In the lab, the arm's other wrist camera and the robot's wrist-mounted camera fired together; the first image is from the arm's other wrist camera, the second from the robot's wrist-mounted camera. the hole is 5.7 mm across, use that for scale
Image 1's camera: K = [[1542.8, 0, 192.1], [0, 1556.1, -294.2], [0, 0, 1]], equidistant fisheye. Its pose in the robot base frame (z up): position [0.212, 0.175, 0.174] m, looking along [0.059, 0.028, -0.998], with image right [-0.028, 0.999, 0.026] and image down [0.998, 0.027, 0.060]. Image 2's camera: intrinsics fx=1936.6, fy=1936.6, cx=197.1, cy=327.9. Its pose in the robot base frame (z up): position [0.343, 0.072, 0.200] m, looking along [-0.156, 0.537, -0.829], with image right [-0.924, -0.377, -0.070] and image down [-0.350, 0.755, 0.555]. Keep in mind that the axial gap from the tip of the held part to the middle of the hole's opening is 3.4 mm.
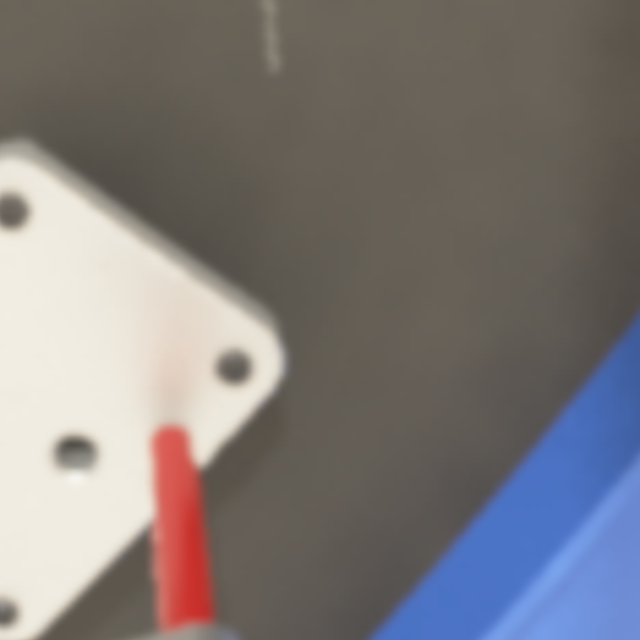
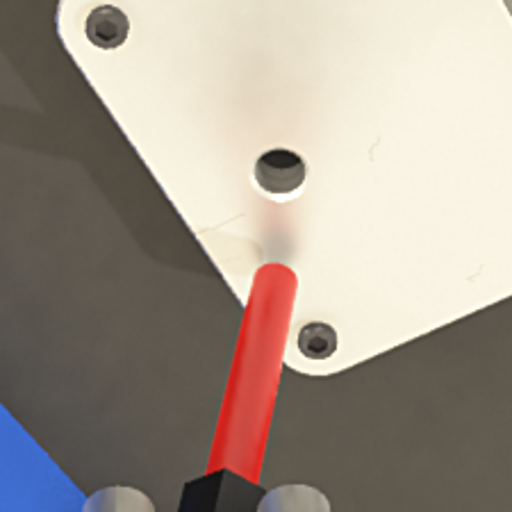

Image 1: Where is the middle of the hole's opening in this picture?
(75, 456)

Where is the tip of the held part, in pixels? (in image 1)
(170, 441)

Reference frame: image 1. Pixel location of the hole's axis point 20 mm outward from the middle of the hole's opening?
(67, 552)

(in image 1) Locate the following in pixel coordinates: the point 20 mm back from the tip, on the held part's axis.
(180, 550)

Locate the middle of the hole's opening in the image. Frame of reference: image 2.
(279, 174)

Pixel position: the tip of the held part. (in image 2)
(275, 282)

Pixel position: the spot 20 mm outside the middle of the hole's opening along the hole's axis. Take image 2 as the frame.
(272, 272)

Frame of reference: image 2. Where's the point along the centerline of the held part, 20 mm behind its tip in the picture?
(251, 387)

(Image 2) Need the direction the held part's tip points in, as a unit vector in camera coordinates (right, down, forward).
[0.15, -0.55, 0.82]

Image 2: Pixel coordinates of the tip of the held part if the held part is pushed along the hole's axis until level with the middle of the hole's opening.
(276, 265)

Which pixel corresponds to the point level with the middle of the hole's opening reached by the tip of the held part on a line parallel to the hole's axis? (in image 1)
(170, 426)

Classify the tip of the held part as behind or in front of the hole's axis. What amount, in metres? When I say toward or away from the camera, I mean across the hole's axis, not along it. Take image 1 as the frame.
0.0045 m in front

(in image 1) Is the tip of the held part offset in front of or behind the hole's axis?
in front

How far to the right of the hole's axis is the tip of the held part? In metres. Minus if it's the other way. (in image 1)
0.0108

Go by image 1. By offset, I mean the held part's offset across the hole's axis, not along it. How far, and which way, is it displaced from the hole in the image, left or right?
10.8 mm right

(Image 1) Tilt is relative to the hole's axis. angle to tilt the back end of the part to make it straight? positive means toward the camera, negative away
+4°
